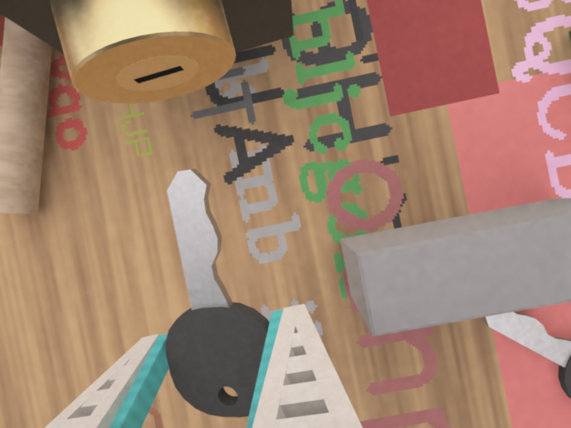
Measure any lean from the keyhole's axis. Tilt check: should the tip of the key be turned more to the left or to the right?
left
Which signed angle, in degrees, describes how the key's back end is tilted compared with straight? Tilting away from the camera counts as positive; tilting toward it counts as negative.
+11°
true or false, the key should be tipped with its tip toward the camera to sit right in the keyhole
false
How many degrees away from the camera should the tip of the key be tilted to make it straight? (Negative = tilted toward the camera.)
11°
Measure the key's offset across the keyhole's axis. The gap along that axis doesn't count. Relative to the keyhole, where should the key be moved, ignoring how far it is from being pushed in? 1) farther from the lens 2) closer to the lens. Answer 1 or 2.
2
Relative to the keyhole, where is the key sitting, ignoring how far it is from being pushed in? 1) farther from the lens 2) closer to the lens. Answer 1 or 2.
1
